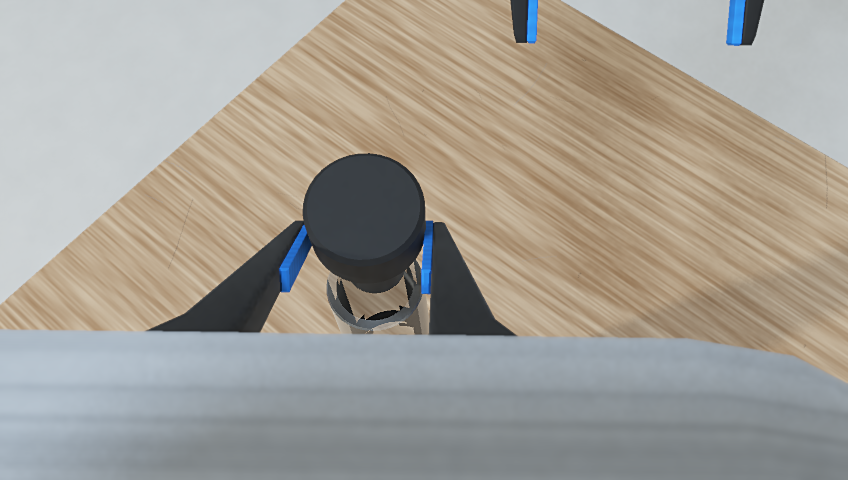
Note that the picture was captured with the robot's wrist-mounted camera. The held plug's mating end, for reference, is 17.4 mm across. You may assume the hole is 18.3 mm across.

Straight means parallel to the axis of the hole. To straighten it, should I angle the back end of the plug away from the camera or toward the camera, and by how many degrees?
Away from the camera, 7 degrees
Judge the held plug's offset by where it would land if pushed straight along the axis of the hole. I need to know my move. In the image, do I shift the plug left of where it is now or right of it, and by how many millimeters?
Left of it, 1.3 mm
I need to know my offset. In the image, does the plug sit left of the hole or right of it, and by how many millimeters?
Right of it, 1.3 mm
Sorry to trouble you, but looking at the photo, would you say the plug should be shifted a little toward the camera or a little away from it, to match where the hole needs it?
toward
